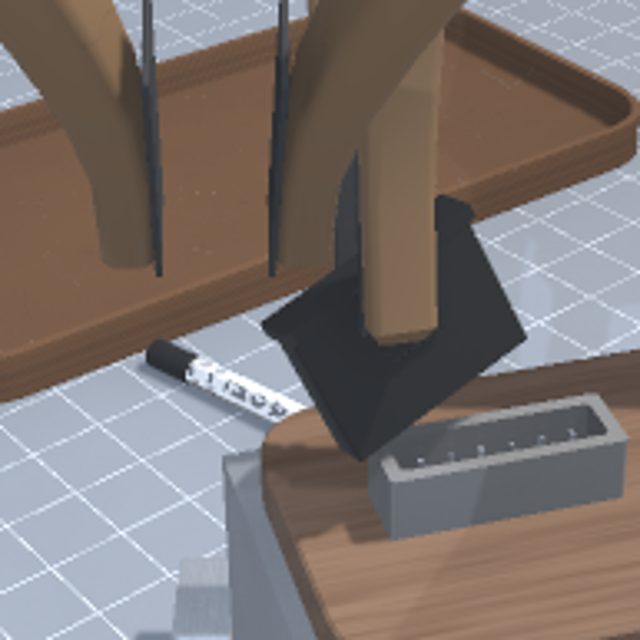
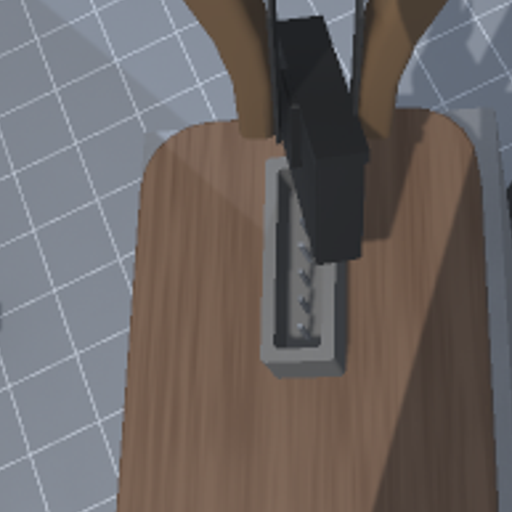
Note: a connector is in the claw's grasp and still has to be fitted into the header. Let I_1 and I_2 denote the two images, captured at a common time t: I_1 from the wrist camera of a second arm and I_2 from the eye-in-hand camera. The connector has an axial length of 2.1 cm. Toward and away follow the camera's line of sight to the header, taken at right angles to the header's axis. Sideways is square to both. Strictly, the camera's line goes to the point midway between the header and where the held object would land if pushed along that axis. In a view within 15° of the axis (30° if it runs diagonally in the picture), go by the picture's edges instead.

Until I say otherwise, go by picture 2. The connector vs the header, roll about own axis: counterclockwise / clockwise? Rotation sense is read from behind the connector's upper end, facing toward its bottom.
counterclockwise
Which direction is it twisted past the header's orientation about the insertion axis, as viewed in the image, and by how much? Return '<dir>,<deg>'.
counterclockwise,14
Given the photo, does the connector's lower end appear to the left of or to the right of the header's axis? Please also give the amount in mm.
7.0 mm right
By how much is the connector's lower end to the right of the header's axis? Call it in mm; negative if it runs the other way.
7.0
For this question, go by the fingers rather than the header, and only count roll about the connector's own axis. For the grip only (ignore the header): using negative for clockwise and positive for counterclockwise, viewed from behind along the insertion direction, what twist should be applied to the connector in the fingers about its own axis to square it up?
-12°
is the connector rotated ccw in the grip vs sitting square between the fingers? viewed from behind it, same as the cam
yes
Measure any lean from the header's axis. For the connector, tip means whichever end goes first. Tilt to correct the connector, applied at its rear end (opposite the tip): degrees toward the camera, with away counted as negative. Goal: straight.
16°
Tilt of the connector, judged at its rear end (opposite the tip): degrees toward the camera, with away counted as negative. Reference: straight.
-16°
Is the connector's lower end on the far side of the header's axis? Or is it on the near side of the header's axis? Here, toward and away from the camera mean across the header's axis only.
far side
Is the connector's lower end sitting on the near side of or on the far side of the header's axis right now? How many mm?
4.7 mm to the far side
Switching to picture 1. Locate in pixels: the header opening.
(497, 436)
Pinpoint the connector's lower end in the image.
(434, 393)
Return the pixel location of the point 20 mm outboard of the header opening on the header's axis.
(501, 309)
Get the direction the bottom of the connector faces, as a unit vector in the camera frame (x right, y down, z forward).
[0.46, 0.80, 0.39]
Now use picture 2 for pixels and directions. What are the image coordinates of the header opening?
(298, 254)
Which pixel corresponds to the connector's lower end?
(319, 193)
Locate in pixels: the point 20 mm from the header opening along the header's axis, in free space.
(269, 206)
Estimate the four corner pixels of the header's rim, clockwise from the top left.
(277, 168), (322, 165), (321, 347), (273, 349)
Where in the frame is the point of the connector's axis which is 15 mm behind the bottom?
(319, 117)
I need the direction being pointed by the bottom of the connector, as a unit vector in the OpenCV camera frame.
[0.00, 0.74, 0.67]
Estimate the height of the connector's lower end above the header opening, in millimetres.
5.8
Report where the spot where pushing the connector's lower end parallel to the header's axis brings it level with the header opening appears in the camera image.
(325, 207)
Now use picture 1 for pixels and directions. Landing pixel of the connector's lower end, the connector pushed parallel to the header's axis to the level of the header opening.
(433, 428)
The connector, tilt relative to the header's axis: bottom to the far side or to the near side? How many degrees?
1° to the near side
